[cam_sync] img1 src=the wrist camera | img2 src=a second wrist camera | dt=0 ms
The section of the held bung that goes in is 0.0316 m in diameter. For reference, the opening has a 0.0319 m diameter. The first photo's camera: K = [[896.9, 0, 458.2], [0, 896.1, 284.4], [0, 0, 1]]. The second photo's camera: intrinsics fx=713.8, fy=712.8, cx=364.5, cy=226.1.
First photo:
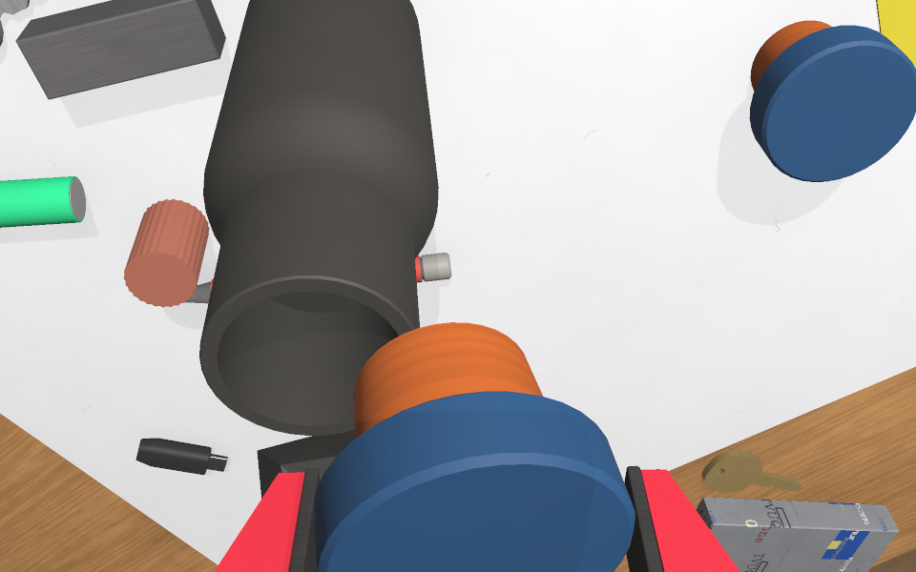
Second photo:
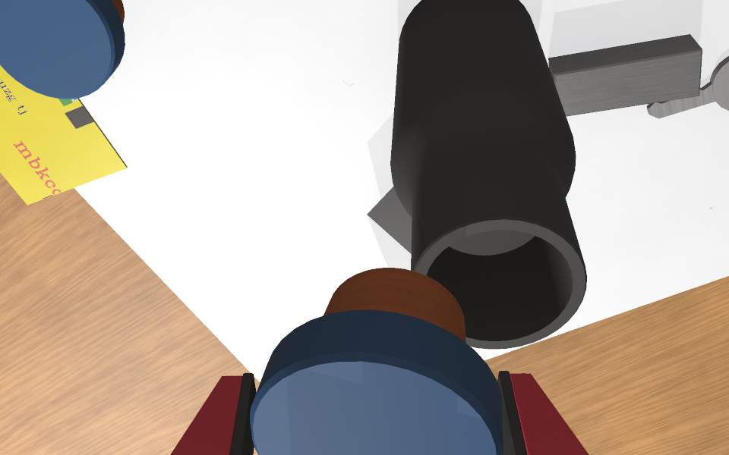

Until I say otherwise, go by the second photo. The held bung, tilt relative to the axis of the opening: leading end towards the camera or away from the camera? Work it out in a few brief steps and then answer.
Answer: Leading end at [395, 322]
30 mm back along its center line: [374, 436]
If it were straight, that would be at [390, 441]
The difference has a component of 4.3 px towards the camera
At about 3.65 px/mm, that's 4.3 / 3.65 = 1.2 mm
Its rear end leans asin(1.2 / 30) = 2° that way, so its leading end points away from the camera
=> Away

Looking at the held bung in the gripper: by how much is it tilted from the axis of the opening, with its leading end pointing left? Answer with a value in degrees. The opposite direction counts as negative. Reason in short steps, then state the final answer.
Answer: Leading end at [395, 322]
30 mm back along its center line: [374, 436]
If it were straight, that would be at [390, 441]
The difference has a component of 15.0 px left
At about 5.67 px/mm, that's 15.0 / 5.67 = 2.6 mm
Its rear end leans asin(2.6 / 30) = 5° that way, so its leading end points right
=> -5

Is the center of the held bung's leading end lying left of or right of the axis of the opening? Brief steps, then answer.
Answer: Leading end at [395, 322], opening at [497, 288]
Gap along the axis ≈ 9.8 mm
Pushed straight in, it lands at [396, 291]
Its miss has a component of 101.0 px left
Scale that way ≈ 4.59 px/mm
Offset = 101.0 / 4.59 = 22.0 mm
=> Left
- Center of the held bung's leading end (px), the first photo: [442, 387]
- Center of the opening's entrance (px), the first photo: [312, 363]
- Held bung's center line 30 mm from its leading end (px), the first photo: [477, 544]
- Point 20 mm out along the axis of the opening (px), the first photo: [306, 452]
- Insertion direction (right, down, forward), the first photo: [-0.08, -0.62, 0.78]
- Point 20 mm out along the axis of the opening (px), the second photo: [506, 356]
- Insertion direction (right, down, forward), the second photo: [0.06, -0.59, 0.81]
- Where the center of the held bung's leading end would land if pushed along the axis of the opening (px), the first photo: [438, 347]
